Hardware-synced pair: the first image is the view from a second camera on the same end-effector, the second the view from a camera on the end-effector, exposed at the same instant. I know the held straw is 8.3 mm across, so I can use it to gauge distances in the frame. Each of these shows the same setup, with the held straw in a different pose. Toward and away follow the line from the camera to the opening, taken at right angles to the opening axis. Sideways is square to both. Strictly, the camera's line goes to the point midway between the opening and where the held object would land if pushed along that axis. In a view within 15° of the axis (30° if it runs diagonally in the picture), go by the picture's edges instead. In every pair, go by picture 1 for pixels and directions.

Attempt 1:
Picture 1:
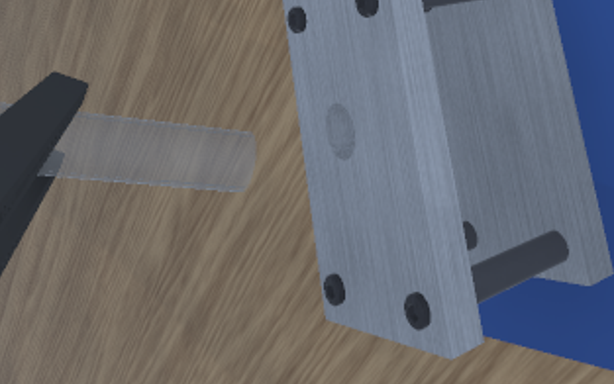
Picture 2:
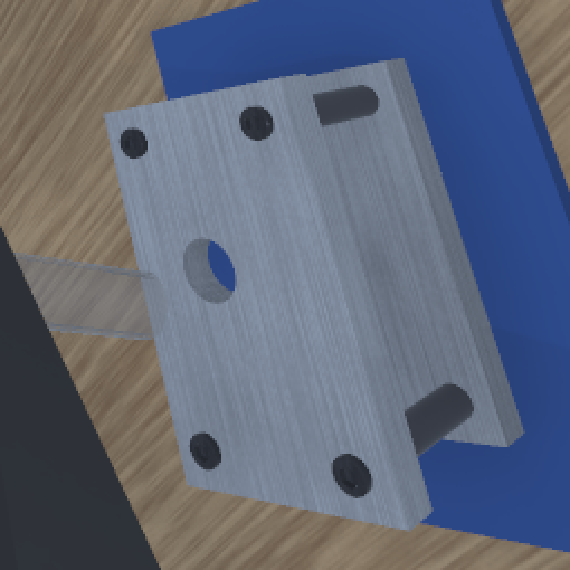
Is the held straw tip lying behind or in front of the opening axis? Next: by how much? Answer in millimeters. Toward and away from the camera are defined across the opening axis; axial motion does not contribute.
in front, 4.1 mm
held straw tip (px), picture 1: (245, 161)

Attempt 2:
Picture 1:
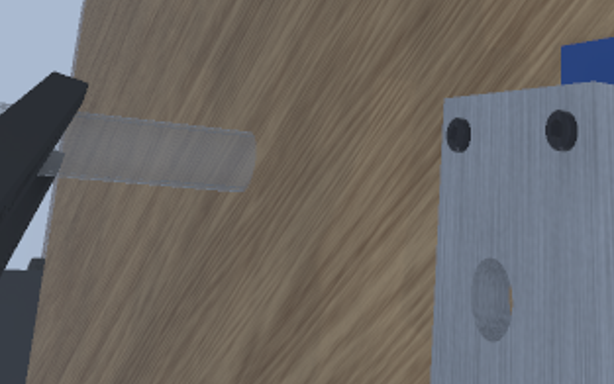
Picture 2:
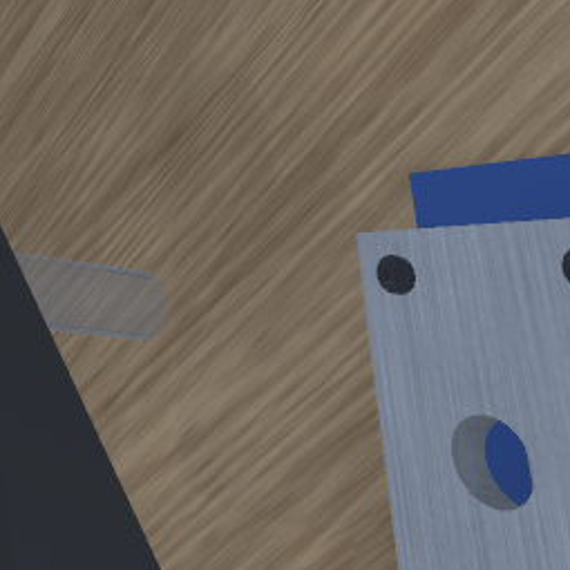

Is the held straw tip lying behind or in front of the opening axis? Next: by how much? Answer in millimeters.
behind, 26.6 mm
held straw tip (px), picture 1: (245, 161)

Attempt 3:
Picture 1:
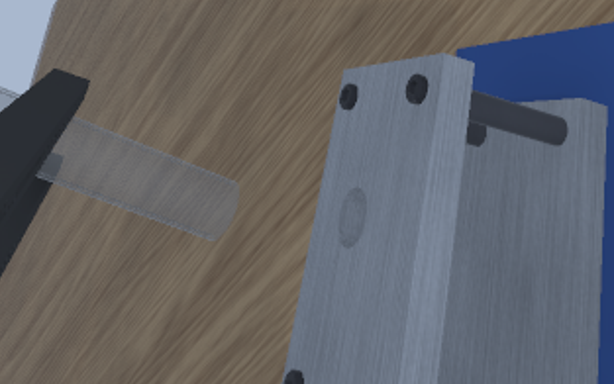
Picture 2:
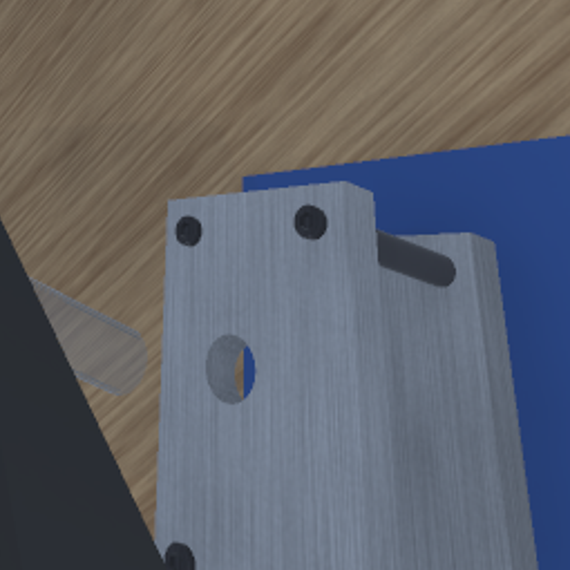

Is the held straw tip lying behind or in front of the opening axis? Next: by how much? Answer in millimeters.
in front, 3.2 mm
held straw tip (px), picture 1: (223, 210)

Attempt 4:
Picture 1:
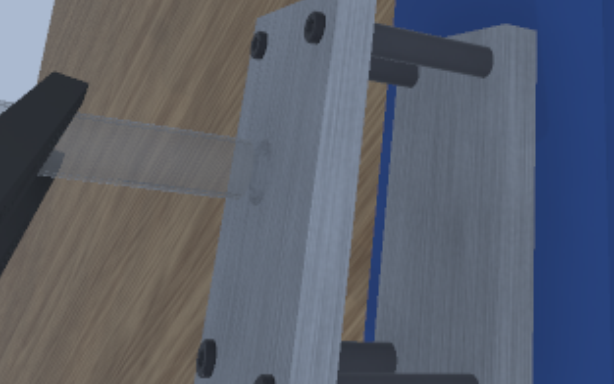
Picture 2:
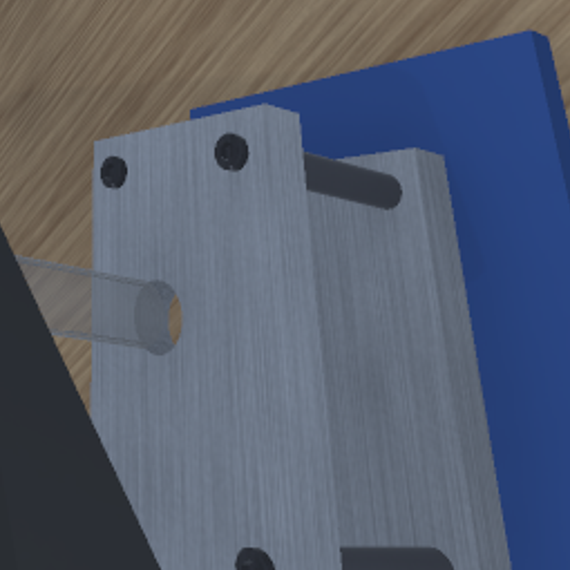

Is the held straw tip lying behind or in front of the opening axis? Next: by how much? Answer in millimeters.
0.0 mm
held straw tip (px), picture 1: (242, 169)
